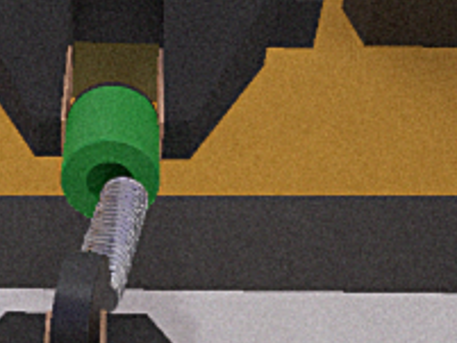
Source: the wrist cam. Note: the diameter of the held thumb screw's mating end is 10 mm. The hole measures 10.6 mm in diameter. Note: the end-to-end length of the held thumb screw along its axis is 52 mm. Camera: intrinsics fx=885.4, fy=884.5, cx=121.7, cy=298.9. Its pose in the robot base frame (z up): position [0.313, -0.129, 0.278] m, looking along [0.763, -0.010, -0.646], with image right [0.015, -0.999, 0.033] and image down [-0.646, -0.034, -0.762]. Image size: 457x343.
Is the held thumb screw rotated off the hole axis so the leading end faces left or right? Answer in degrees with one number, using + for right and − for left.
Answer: +10
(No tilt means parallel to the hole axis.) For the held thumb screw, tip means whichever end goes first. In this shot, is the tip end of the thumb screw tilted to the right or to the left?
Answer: It's tilted to the right.
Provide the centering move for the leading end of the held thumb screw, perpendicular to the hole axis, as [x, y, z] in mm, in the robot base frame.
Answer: [0.1, 3.3, -5.2]
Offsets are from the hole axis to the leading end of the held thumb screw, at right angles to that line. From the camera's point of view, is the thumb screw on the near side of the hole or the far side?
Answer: The near side.
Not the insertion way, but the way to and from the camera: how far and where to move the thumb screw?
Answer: 5.2 mm farther from the camera
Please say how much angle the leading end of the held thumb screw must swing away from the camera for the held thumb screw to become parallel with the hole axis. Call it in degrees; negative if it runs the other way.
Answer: 0
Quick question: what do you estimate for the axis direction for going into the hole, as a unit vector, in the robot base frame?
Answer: [1.00, 0.00, 0.02]
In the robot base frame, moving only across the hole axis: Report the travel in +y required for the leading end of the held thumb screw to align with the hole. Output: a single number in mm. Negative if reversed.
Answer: +3.3
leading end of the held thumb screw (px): x=125, y=196
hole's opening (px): x=110, y=182
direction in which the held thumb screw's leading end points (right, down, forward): [0.18, -0.65, 0.74]
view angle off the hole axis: 34°
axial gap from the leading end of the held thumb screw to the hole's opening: 12.5 mm
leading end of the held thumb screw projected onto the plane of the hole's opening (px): x=126, y=163
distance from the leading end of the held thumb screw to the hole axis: 6.2 mm
